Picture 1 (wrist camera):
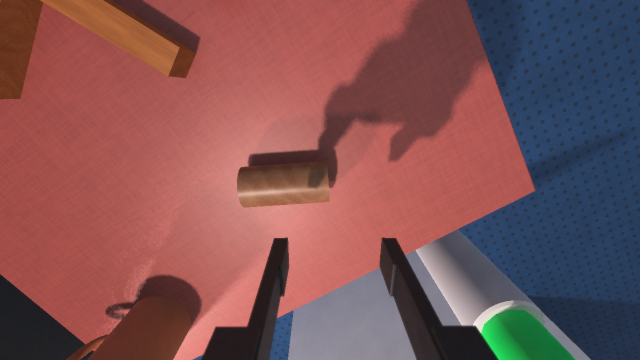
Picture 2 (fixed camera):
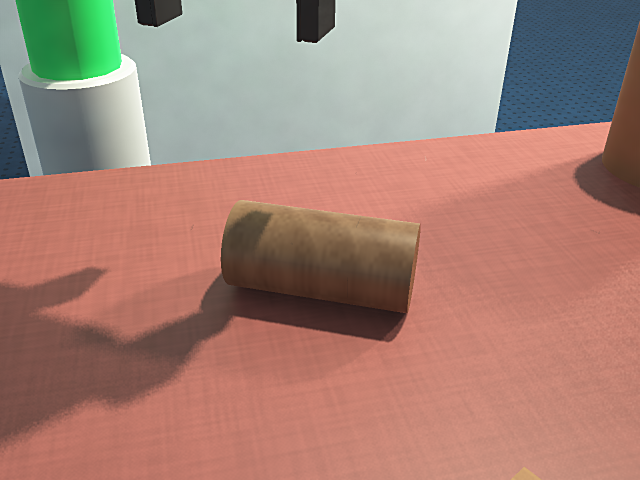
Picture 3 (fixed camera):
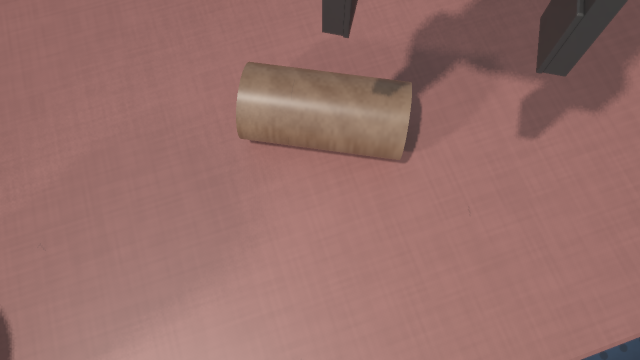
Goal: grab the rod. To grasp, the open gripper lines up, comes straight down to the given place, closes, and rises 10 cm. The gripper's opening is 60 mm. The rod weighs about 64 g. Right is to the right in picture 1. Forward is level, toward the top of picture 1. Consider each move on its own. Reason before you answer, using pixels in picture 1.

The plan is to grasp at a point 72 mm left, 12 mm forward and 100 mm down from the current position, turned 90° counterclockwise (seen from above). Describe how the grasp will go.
Open fingertips: (259, 211) and (255, 155)
Their height above the table: 15 mm
Way in: clear.
The fingers overlap it by 25 mm from their tips.
Width at the pads: 41 mm
Once gripped, the pads press on it head-on.
Weight: about 64 g
Center of mass: (285, 184), 30 mm horizontally from the middle of where it's gripped
The pads can hold that.
Answer: It's held firmly, and lifts cleanly.

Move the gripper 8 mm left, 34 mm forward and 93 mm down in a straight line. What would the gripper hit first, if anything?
Path of the gripper's tip: (334, 251) to (320, 164)
Height above the table: 115 mm to 22 mm
After 80 mm, a finger hits the rod at (289, 188).
Answer: The rod
